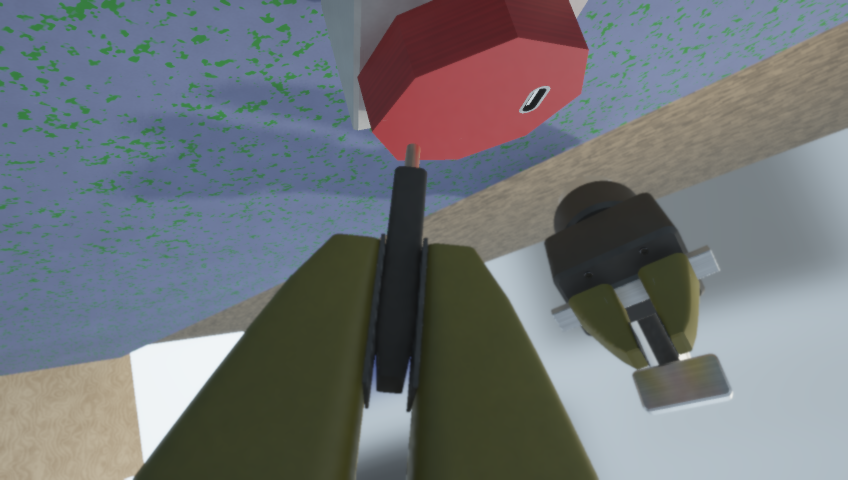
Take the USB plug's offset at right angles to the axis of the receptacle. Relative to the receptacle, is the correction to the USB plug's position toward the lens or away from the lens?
Away from the lens

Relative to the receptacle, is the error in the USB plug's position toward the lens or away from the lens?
Toward the lens

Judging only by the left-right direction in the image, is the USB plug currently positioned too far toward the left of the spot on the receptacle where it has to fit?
Yes

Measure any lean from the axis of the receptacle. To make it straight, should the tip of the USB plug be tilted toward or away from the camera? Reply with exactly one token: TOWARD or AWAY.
TOWARD

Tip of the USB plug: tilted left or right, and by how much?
Right by 13°
